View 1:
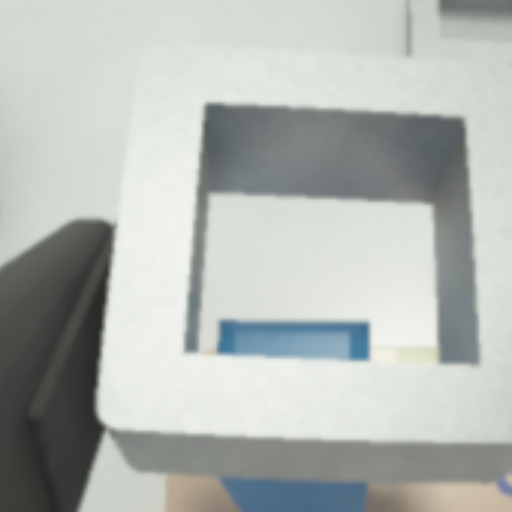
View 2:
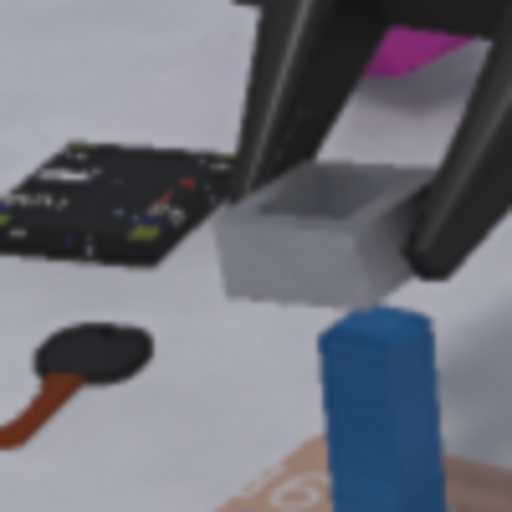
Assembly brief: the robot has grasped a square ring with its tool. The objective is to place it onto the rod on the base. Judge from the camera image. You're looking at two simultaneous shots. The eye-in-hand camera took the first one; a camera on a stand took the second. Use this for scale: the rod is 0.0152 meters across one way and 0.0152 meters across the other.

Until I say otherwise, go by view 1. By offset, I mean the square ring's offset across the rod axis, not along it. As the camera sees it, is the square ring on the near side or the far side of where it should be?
the far side
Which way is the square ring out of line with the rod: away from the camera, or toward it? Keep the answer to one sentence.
It is out of line away from the camera.
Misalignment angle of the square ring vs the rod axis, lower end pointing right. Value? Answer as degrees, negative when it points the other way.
-6
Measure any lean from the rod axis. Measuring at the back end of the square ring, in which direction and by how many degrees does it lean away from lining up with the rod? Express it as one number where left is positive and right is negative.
-6°
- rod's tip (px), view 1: (290, 387)
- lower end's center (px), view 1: (320, 302)
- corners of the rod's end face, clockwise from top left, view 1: (235, 331), (349, 332), (348, 444), (229, 442)
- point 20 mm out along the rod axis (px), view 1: (274, 309)
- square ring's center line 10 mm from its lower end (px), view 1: (329, 253)
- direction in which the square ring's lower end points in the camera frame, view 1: [-0.05, 0.42, 0.91]
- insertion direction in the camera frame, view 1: [0.05, 0.42, 0.91]
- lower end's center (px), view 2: (342, 271)
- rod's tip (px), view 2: (374, 318)
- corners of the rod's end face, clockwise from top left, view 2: (331, 324), (365, 300), (416, 311), (383, 335)
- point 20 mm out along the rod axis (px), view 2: (366, 216)
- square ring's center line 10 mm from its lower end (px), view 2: (333, 219)
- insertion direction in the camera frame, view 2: [0.09, 0.94, 0.32]
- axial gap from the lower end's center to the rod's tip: 10.5 mm
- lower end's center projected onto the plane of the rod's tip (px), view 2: (346, 324)
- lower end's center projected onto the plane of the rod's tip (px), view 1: (323, 343)
